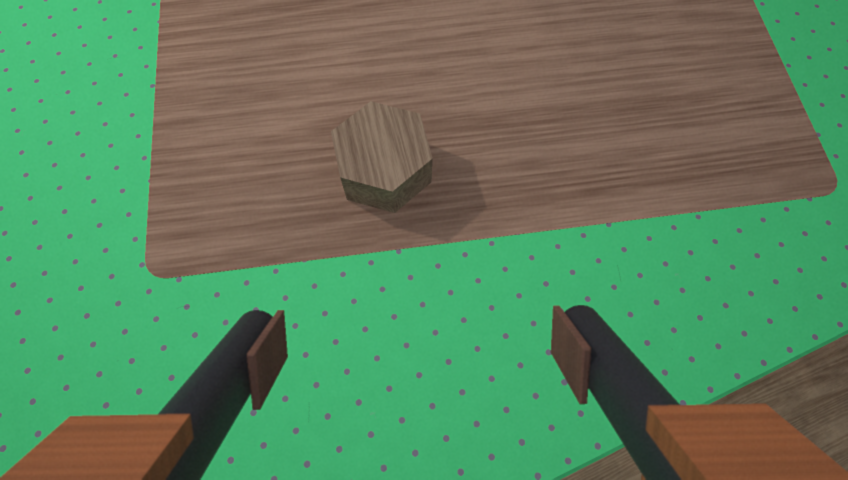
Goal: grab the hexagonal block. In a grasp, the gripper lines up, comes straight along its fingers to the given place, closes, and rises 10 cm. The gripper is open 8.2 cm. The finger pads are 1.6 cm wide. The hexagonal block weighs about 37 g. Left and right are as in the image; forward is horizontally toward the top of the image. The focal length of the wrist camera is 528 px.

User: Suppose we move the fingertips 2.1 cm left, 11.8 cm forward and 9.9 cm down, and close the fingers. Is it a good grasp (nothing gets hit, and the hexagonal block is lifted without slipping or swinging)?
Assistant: Yes.

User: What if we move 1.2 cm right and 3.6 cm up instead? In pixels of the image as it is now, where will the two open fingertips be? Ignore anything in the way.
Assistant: (301, 304) and (633, 299)

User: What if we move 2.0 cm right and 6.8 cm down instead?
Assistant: (369, 365) and (560, 362)
